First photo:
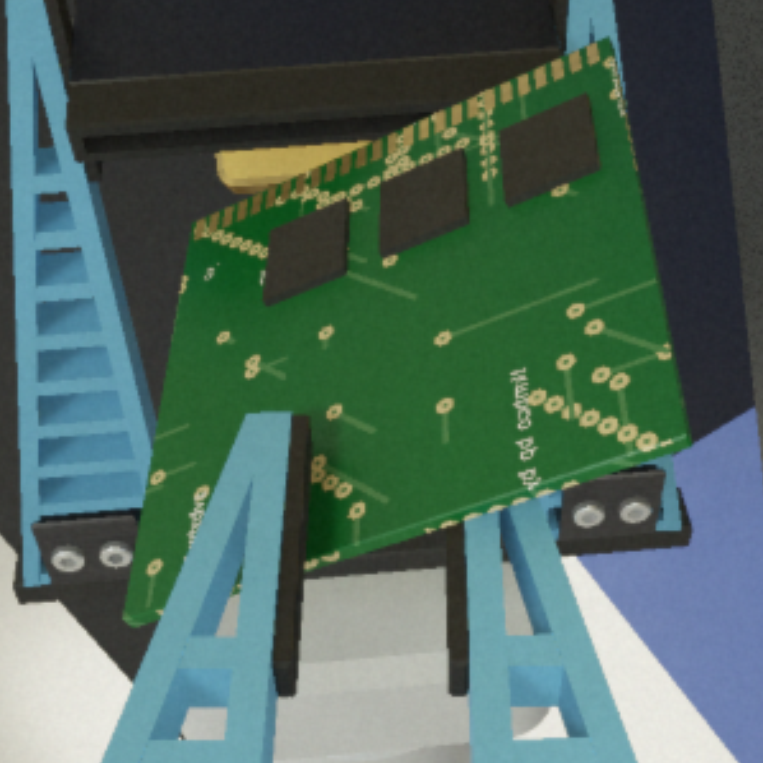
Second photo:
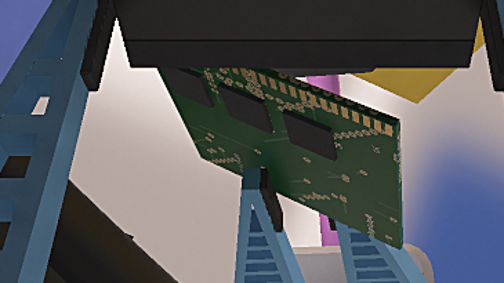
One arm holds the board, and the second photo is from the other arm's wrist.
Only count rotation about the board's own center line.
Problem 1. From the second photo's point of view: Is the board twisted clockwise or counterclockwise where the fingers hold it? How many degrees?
Clockwise, 27°
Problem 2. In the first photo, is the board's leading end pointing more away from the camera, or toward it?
Away
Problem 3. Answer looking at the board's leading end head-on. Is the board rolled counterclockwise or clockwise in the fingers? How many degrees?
Clockwise, 27°
